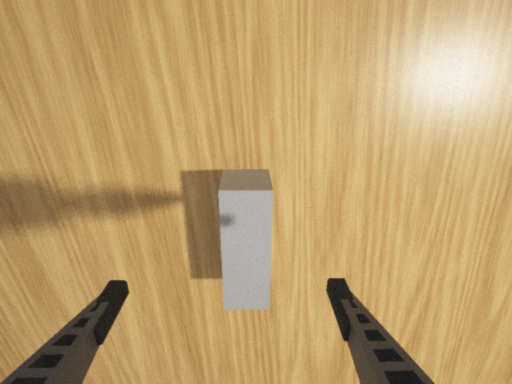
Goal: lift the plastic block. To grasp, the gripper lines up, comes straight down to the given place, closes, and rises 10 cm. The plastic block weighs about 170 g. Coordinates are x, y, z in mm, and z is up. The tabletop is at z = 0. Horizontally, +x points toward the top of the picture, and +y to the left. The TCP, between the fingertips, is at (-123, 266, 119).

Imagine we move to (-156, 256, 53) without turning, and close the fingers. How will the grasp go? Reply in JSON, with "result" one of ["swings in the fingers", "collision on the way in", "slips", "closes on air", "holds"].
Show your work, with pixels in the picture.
Open fingertips: (182, 260) and (314, 259)
Their height above the table: 53 mm
Way in: clear.
Between the pads: nothing. They close 7 mm short of it.
Answer: {"result": "closes on air"}

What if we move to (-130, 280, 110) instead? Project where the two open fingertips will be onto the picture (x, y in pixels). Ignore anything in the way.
(111, 284) and (295, 282)

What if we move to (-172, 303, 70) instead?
(113, 293) and (252, 292)

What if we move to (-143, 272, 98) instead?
(137, 288) and (304, 287)

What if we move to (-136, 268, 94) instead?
(145, 274) and (310, 273)
